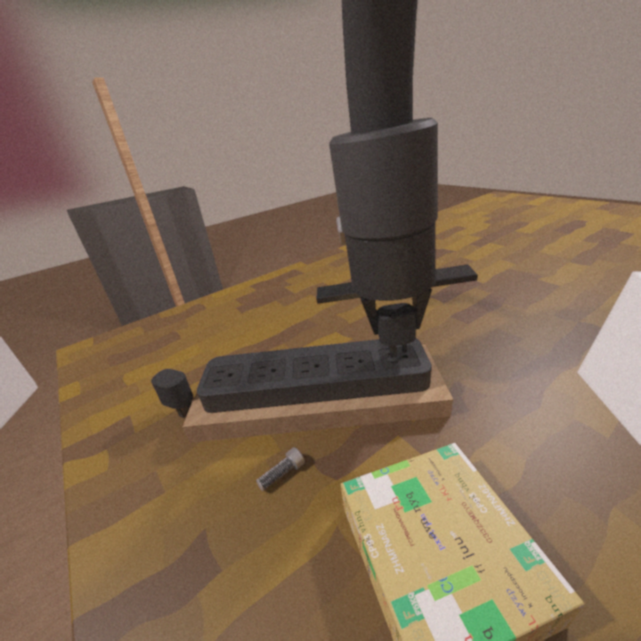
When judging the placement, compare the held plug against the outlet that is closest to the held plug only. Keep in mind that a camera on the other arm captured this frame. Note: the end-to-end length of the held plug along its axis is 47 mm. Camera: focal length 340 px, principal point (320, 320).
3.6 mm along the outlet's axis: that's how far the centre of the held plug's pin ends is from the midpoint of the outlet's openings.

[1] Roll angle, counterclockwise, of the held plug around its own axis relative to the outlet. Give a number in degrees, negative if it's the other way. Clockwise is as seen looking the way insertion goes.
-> -3

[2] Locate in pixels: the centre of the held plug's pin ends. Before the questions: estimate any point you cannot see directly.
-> (398, 352)

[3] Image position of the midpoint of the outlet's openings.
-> (398, 357)

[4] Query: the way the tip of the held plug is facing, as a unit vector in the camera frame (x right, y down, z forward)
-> [0.18, 0.84, 0.51]

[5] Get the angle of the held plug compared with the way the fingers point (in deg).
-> 0

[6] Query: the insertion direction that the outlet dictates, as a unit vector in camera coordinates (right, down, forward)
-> [0.11, 0.85, 0.52]

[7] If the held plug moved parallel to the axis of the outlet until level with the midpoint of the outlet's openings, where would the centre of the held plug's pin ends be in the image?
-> (398, 355)
